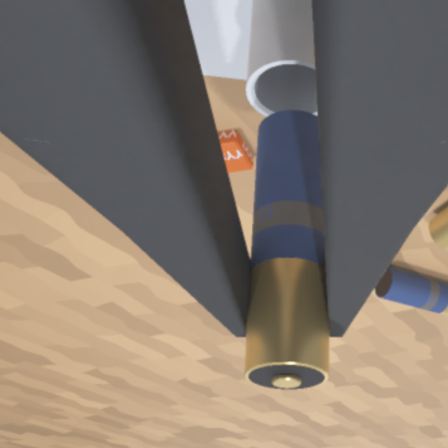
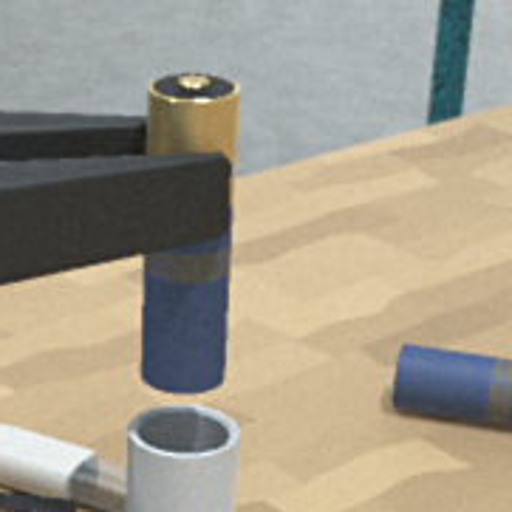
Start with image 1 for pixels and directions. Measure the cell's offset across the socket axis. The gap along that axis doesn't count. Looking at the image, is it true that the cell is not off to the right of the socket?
No
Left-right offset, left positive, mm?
-0.7 mm
